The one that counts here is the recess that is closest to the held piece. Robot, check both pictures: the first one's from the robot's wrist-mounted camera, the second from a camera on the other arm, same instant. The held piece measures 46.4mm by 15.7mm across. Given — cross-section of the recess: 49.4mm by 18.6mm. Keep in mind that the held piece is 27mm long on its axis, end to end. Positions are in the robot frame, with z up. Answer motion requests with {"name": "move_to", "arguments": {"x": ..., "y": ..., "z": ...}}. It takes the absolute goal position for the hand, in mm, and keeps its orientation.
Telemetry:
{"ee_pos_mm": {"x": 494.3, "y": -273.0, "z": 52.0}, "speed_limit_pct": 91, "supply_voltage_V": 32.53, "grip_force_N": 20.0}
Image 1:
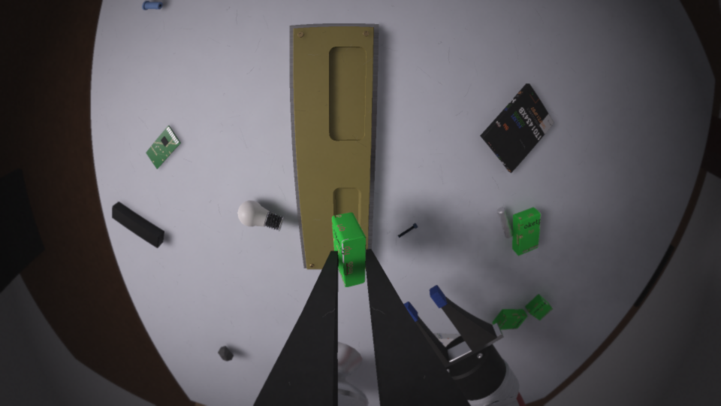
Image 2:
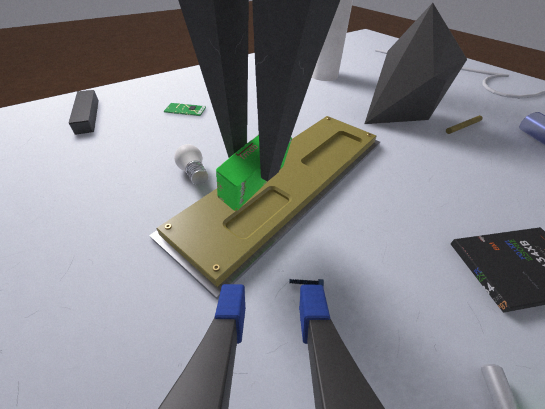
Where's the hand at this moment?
{"x": 494.3, "y": -273.0, "z": 52.0}
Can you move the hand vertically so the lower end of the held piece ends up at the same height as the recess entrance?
{"name": "move_to", "arguments": {"x": 494.3, "y": -273.0, "z": 24.7}}
